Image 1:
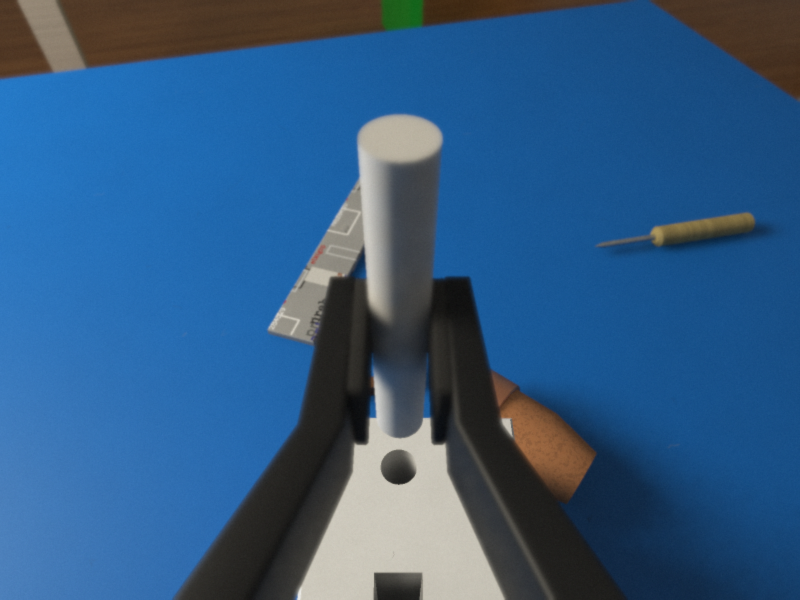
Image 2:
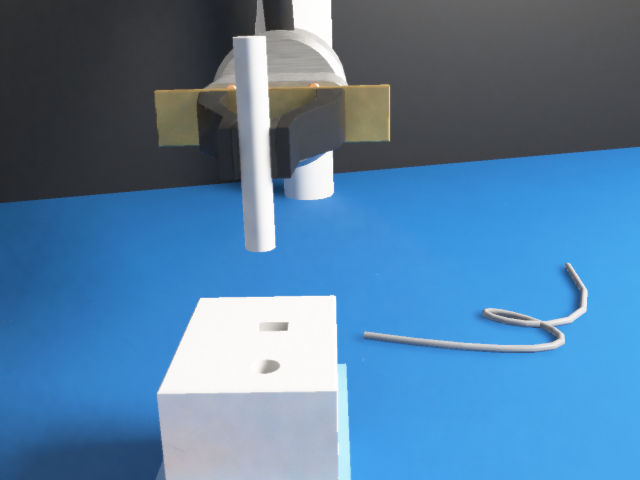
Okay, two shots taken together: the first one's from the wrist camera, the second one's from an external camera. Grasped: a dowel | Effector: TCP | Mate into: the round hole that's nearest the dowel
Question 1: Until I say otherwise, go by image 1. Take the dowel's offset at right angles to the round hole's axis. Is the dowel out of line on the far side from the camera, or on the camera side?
On the camera side, 6.4 mm.
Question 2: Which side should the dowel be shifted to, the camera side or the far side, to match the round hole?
The far side, 6.4 mm.
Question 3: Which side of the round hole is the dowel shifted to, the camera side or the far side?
The camera side, 6.4 mm.
